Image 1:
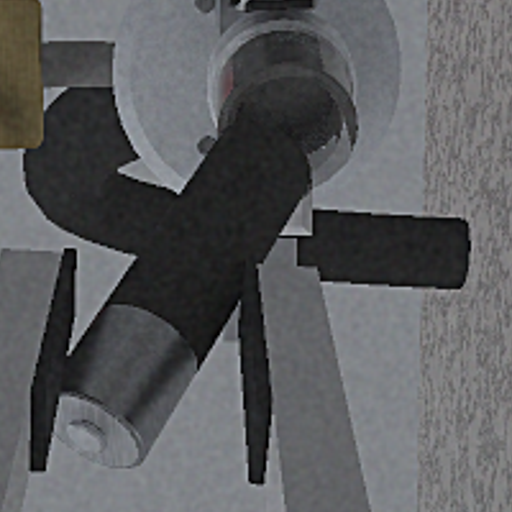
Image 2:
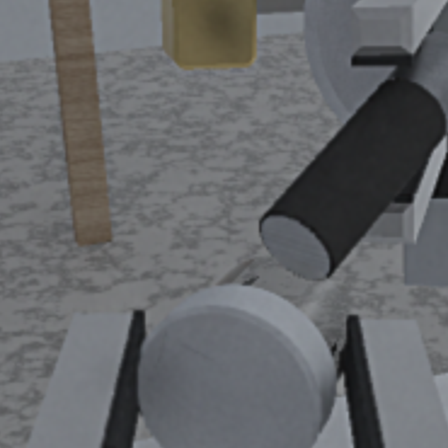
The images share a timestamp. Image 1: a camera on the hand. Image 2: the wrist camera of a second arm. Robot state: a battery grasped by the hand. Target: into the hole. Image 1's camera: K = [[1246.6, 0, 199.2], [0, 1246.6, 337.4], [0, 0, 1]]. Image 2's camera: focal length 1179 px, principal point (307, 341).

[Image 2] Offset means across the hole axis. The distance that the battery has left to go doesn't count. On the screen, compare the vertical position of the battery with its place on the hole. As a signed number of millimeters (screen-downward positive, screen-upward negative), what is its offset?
-4.6 mm
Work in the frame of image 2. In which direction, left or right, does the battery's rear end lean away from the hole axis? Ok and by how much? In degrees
right, 19 deg
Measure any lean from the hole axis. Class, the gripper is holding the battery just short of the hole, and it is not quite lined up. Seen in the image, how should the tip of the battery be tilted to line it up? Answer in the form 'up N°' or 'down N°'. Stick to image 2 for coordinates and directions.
up 25°
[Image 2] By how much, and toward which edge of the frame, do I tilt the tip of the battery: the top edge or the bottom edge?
25° toward the top edge
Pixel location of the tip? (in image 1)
(265, 160)
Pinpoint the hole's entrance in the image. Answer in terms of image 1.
(287, 131)
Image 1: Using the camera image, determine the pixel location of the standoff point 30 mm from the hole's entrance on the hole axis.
(300, 219)
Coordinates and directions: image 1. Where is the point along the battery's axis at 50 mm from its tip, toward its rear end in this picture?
(90, 432)
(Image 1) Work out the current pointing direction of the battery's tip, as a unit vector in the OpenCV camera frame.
[0.44, -0.72, 0.54]
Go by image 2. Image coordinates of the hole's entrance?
(281, 327)
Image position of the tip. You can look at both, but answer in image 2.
(295, 248)
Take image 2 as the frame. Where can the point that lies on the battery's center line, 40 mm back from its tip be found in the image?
(423, 98)
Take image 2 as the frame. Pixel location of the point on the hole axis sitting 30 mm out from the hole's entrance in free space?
(337, 258)
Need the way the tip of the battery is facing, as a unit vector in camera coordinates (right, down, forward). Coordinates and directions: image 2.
[-0.55, 0.68, -0.48]
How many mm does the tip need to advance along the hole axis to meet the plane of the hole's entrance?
20.4 mm
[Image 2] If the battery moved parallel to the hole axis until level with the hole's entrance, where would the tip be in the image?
(252, 294)
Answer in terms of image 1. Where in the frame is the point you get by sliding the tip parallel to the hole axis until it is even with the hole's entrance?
(259, 104)
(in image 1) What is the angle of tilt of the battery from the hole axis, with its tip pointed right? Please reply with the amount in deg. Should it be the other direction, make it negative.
+29
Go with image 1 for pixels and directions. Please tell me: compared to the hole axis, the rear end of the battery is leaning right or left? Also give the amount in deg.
left, 29 deg
